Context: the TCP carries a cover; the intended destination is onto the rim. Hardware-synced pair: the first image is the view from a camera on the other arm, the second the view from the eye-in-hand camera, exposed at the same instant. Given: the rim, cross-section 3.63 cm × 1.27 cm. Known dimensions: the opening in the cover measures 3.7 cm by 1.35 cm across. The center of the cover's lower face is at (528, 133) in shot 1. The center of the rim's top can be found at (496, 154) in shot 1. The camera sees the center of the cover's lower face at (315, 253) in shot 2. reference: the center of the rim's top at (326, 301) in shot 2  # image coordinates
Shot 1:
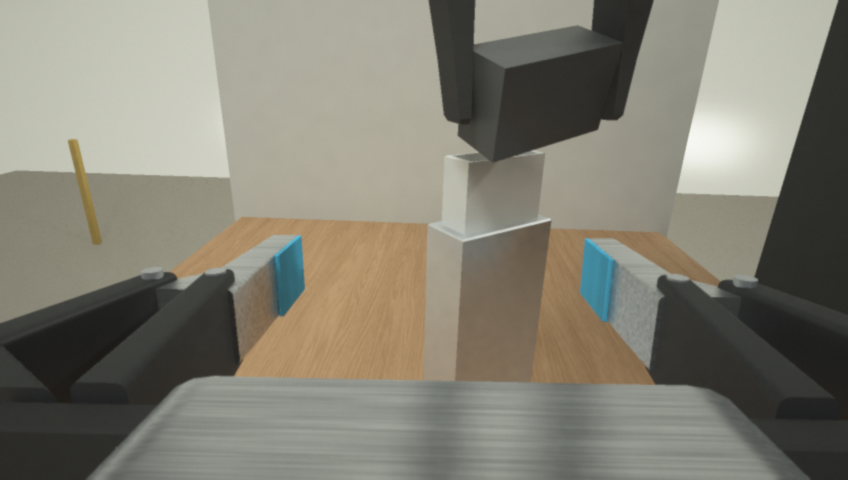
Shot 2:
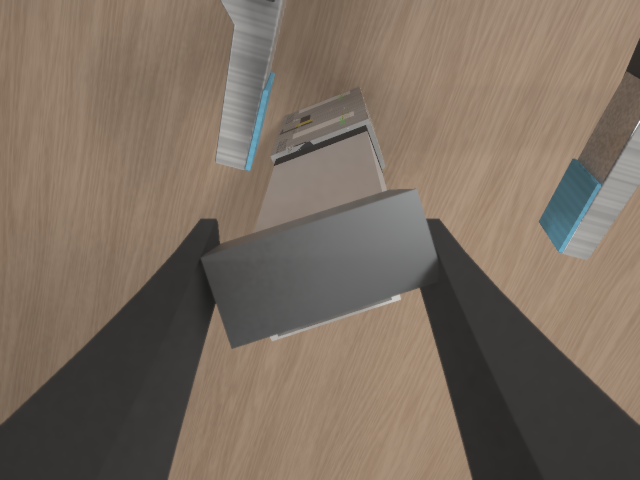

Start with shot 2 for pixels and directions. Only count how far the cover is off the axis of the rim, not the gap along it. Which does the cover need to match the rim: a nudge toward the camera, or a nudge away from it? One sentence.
It needs a nudge away from the camera.
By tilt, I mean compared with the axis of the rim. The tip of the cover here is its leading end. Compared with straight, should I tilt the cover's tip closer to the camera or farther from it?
Closer to the camera.
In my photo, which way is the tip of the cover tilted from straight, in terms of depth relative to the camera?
Away from the camera
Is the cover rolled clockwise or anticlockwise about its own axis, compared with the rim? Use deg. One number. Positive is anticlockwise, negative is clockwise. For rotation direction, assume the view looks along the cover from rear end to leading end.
-4
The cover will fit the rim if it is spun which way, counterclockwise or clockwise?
counterclockwise
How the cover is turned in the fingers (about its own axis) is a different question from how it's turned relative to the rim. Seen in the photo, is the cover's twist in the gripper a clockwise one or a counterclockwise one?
It's a counterclockwise twist.
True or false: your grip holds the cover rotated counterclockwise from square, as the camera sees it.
True
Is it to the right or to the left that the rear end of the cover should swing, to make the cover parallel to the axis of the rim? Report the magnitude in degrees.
Left, 4 deg
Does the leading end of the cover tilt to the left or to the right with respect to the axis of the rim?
Left
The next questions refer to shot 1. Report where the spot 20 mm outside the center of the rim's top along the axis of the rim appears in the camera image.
(501, 94)
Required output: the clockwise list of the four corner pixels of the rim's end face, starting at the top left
(444, 156), (519, 147), (545, 152), (468, 162)
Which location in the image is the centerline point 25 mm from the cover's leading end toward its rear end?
(544, 51)
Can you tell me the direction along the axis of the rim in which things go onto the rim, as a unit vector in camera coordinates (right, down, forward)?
[-0.02, 0.93, 0.36]
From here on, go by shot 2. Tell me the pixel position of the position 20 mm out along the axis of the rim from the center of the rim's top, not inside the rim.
(326, 345)
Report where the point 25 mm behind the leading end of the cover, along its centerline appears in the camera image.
(323, 267)
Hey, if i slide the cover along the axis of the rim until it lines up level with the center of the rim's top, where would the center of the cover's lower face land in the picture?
(316, 236)
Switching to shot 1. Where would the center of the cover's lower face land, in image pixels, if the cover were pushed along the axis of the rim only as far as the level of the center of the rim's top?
(525, 165)
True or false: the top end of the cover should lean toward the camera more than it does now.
False
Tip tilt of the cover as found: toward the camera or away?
As found, the tip is tilted 20° away from the camera.
